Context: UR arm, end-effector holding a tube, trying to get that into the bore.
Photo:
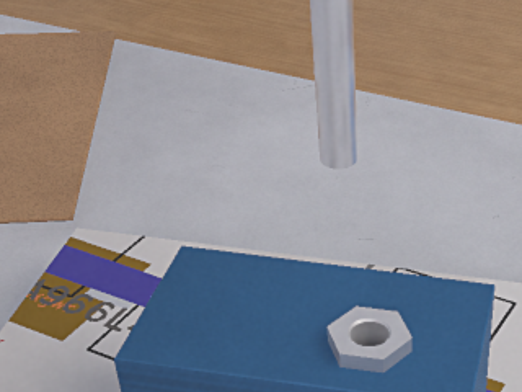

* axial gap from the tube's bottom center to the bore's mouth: 40 mm

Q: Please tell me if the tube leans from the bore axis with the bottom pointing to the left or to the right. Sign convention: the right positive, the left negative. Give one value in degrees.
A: 1
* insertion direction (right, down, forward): [-0.03, 0.75, 0.67]
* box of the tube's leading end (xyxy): [319, 147, 357, 169]
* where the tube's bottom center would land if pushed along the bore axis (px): [344, 344]
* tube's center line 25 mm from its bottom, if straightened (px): [333, 9]
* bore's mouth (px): [369, 332]
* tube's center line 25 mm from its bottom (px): [332, 15]
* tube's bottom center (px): [338, 157]
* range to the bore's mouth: 20.3 cm

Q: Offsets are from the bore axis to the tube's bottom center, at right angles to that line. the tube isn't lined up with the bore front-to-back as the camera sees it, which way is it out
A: forward, toward the camera

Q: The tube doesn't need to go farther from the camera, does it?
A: Yes, it does.
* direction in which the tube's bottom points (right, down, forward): [-0.02, 0.70, 0.72]
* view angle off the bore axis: 50 degrees

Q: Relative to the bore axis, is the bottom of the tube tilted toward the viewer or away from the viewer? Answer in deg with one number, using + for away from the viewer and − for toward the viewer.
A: 4

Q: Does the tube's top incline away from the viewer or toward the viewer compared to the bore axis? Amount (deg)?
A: toward, 4 degrees
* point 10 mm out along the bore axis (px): [368, 290]
